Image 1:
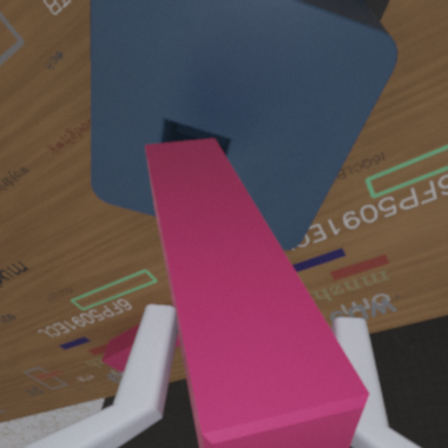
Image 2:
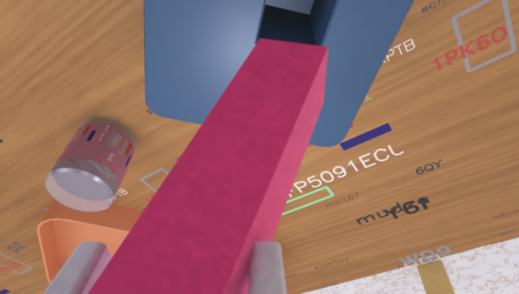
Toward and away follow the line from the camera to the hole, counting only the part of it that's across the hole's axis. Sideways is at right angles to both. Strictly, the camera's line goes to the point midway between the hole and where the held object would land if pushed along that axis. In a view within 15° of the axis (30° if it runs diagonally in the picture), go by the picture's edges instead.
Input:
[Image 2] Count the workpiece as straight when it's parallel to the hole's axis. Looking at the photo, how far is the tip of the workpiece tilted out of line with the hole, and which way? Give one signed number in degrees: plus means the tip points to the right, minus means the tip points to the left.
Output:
20°

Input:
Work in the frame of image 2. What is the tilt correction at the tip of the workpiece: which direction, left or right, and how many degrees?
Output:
Left, 20°

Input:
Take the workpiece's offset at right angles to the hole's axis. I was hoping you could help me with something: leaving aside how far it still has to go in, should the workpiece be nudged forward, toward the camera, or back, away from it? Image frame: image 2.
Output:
forward

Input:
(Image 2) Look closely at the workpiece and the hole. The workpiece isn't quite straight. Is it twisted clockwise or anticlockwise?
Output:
anticlockwise

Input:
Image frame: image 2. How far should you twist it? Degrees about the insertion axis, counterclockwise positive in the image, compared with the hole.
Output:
-15

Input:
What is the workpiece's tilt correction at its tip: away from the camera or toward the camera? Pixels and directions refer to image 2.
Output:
The tip needs 4° away from the camera.

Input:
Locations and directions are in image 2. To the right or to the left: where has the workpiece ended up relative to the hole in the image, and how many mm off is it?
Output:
To the left, 3.3 mm

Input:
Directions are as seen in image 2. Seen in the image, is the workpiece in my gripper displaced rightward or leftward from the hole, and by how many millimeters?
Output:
Leftward, 3.3 mm
